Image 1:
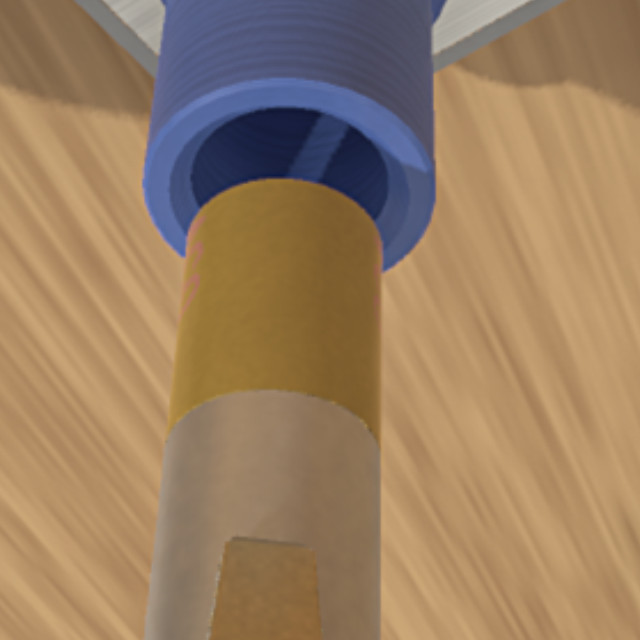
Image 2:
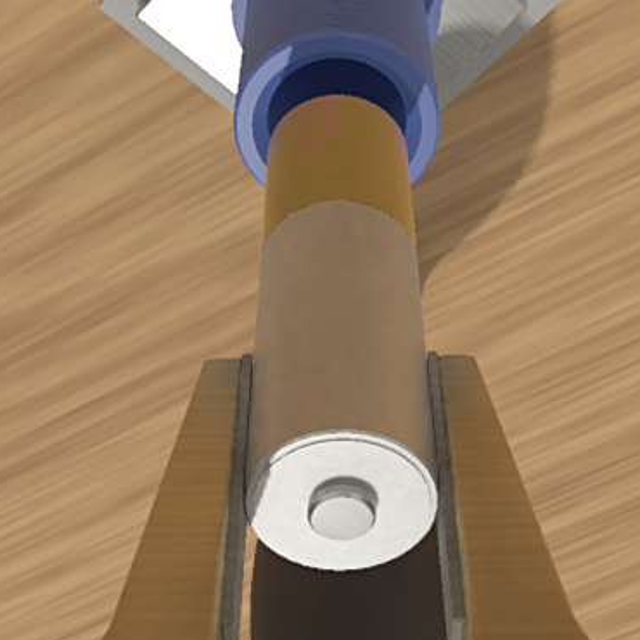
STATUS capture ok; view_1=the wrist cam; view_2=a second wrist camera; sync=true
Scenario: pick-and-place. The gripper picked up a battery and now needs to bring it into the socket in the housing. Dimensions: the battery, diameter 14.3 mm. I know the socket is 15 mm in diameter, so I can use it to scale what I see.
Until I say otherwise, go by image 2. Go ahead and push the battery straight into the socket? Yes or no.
Yes. It's lined up and straight, so slide it straight in.
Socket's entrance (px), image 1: (289, 197)
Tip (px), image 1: (285, 247)
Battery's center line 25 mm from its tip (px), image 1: (269, 522)
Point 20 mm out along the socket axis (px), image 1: (278, 398)
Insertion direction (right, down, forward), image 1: [0.00, -0.76, 0.66]
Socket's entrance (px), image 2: (337, 128)
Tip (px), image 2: (337, 155)
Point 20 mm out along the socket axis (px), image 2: (338, 233)
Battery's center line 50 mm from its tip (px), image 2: (341, 506)
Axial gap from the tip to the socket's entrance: 5.4 mm
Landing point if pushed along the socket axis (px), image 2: (337, 129)
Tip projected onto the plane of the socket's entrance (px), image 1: (287, 197)

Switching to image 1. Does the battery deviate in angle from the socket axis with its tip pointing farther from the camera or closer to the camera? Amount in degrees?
0 degrees

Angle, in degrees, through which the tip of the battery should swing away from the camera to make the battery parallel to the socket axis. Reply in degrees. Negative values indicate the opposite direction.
0
